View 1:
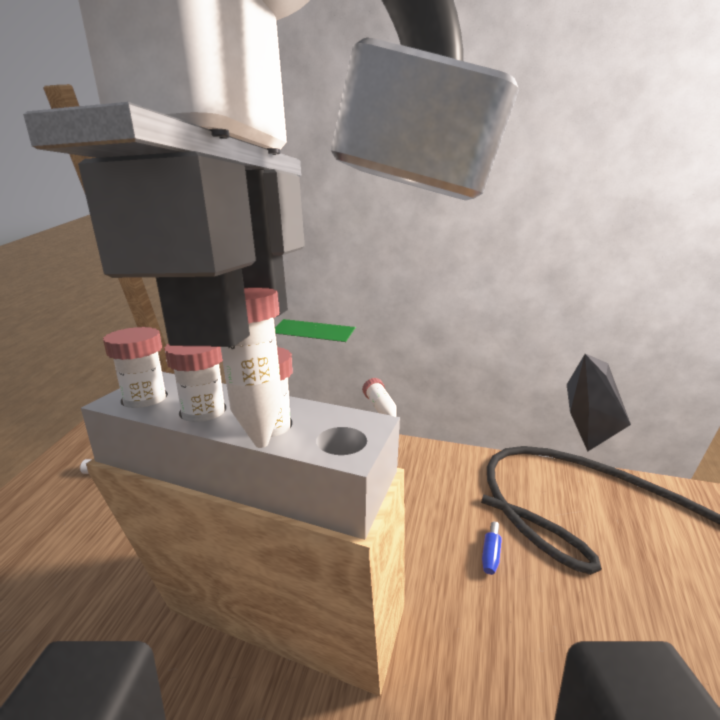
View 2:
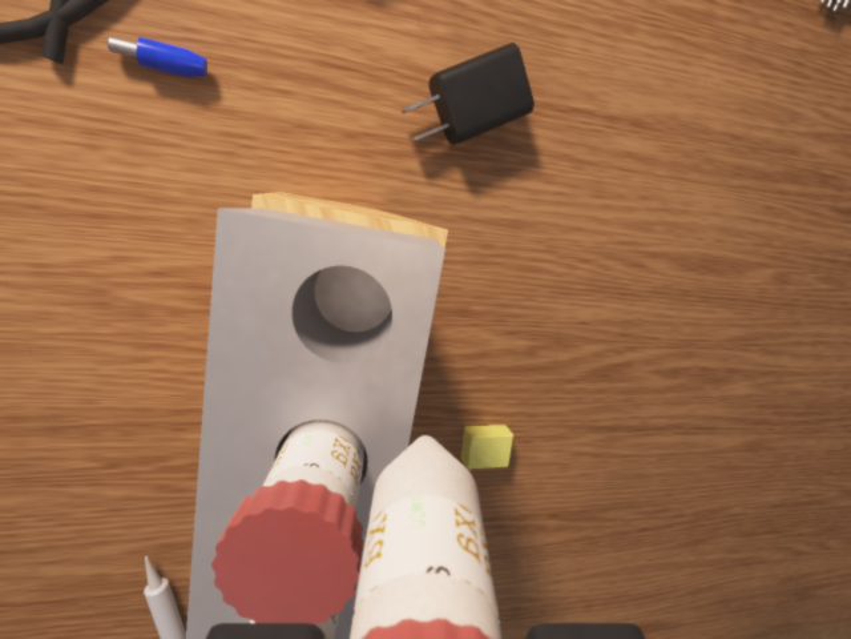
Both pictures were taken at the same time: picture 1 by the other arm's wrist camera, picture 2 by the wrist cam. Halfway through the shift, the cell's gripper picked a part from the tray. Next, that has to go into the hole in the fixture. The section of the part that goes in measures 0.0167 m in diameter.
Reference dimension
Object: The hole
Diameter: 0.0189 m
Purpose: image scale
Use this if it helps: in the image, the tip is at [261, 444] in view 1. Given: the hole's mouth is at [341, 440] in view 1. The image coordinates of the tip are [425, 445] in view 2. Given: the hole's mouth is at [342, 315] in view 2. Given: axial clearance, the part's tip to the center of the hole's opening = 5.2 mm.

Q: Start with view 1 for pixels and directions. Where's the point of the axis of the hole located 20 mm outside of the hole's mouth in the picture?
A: [341, 391]
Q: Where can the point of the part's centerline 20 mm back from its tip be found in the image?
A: [254, 390]
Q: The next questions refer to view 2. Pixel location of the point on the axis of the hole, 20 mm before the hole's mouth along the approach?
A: [324, 346]
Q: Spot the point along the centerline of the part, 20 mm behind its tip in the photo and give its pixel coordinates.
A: [425, 519]
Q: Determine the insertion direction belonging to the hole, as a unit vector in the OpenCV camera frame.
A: [-0.05, -0.24, 0.97]
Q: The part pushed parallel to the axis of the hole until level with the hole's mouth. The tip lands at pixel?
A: [424, 432]
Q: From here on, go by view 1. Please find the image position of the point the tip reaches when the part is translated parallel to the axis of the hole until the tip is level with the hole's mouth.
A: [262, 457]
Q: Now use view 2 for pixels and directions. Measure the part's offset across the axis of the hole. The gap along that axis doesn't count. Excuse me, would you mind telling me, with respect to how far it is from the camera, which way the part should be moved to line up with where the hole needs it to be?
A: Nearer the camera
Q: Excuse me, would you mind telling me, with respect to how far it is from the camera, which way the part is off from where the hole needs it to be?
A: Too far from the camera
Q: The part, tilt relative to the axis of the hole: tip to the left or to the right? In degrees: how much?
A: 2° right
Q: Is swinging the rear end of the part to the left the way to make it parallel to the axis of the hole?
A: No
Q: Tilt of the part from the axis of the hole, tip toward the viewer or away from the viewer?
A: Toward
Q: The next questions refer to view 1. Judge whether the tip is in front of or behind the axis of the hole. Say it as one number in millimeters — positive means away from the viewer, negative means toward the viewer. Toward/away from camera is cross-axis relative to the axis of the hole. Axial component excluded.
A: -7.0
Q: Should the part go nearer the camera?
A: No
